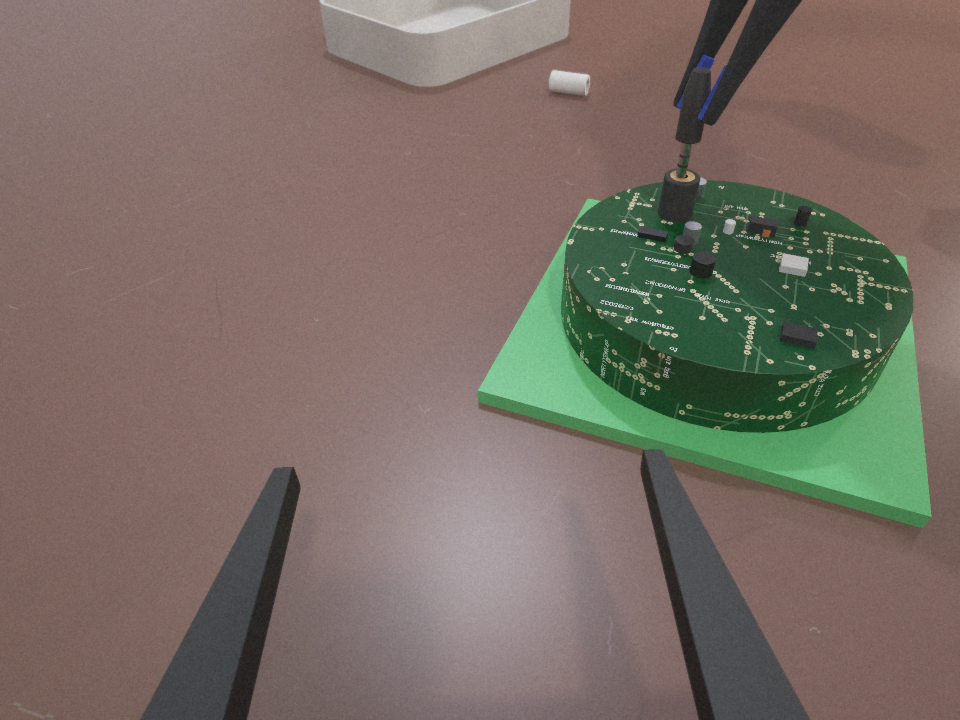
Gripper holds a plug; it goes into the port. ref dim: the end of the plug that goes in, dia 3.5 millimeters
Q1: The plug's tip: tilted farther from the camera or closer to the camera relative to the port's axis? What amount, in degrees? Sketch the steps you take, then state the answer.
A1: Tip at [680, 177]
30 mm back along its center line: [697, 90]
If it were straight, that would be at [697, 90]
The difference has a component of 0.0 px closer to the camera
At about 1.19 px/mm, that's 0.0 / 1.19 = 0.0 mm
Its top leans asin(0.0 / 30) = 0° that way
Final answer: 0°

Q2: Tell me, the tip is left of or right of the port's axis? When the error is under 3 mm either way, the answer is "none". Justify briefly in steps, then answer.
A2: Tip at [680, 177], port at [682, 175]
Gap along the axis ≈ 0.2 mm
Pushed straight in, it lands at [680, 177]
Its miss has a component of 1.9 px left
Scale that way ≈ 2.95 px/mm
Offset = 1.9 / 2.95 = 0.6 mm
Final answer: none

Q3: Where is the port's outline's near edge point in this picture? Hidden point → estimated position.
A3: [682, 178]

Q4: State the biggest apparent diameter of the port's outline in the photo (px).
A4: 11

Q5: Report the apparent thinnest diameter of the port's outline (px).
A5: 5

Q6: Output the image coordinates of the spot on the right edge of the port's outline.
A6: [688, 176]

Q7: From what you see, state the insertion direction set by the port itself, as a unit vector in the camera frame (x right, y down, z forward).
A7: [0.01, 0.73, 0.68]

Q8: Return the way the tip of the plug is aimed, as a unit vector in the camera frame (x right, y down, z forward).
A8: [0.01, 0.73, 0.68]
